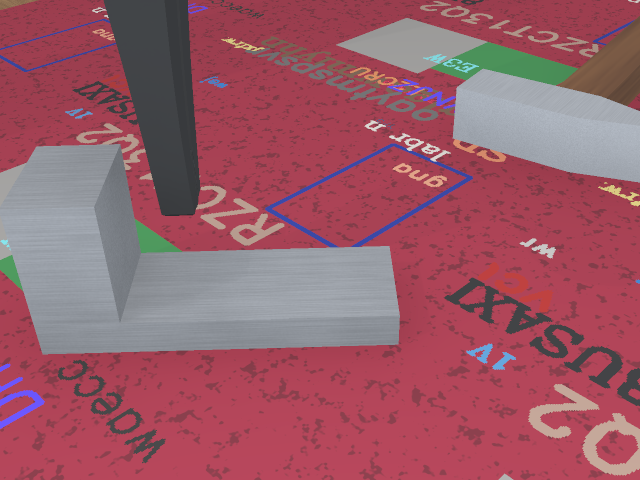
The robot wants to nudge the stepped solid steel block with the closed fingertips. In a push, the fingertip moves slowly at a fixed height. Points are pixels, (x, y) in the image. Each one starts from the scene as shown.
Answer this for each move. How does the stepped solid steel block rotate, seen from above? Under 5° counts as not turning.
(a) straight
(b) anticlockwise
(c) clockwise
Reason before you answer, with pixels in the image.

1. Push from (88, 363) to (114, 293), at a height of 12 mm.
Center of mass: (159, 269)
Looking along the push, its line passes 15 mm left of the center of mass.
Pushing on the left turns it clockwise.
Answer: c

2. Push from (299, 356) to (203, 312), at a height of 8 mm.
Center of mass: (159, 269)
The line of the push goes through the center of mass.
The fingertip meets that side 55° from head-on, so it slides along it, and the force ends up right of the center of mass.
That turns it counterclockwise.
Answer: b

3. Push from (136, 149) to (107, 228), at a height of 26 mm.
Center of mass: (159, 269)
Looking along the push, its line passes 18 mm right of the center of mass.
Pushing on the right turns it counterclockwise.
Answer: b
